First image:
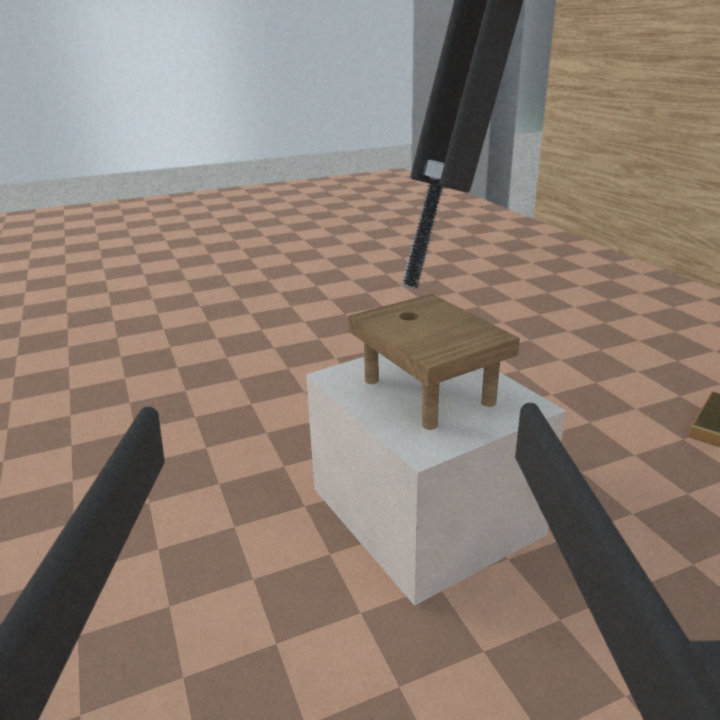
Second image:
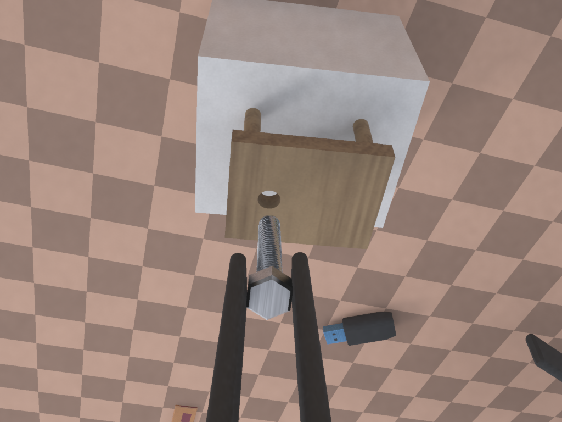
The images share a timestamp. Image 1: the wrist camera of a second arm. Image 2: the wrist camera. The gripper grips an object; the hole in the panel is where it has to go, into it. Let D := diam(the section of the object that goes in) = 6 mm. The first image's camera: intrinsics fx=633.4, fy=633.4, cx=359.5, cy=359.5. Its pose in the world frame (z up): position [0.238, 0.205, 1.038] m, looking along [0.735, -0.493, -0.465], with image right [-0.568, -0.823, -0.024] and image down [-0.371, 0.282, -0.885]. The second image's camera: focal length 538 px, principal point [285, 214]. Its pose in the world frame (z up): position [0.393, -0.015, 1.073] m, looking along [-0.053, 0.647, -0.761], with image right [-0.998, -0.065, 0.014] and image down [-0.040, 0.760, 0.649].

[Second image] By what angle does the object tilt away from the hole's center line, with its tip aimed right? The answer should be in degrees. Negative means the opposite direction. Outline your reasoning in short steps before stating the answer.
Tip at [269, 224]
30 mm back along its center line: [269, 277]
If it were straight, that would be at [268, 310]
The difference has a component of 0.6 px right
At about 4.4 px/mm, that's 0.6 / 4.4 = 0.1 mm
Its tail end leans asin(0.1 / 30) = 0° that way
Answer: 0
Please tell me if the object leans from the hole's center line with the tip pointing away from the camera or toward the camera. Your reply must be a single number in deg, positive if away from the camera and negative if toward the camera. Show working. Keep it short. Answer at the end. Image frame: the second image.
If it were straight, the object would be seen about 41° from end-on
It's seen about 23° from end-on
Its tail end leans 41 - 23 = 18° toward the camera, so its tip points away from the camera
Answer: 18
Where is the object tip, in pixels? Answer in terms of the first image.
[409, 286]
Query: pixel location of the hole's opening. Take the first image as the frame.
[408, 316]
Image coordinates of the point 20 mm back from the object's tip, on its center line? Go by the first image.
[425, 225]
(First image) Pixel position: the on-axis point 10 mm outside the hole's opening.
[409, 288]
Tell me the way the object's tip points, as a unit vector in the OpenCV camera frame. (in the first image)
[-0.23, 0.93, 0.28]
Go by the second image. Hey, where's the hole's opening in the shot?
[269, 199]
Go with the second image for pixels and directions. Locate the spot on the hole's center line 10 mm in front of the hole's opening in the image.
[268, 222]
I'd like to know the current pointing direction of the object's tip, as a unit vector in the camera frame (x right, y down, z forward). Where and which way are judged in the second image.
[-0.03, -0.38, 0.93]
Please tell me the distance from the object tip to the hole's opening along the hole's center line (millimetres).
10.8
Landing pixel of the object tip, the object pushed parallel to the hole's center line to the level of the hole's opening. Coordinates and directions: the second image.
[269, 199]
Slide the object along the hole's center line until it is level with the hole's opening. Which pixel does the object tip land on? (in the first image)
[409, 316]
